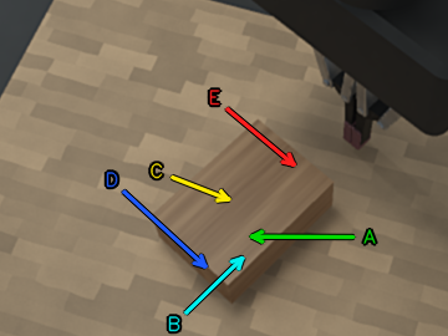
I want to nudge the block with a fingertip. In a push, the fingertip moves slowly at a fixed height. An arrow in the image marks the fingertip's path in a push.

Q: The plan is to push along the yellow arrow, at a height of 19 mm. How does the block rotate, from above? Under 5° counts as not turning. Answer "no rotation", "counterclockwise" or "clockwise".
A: no rotation
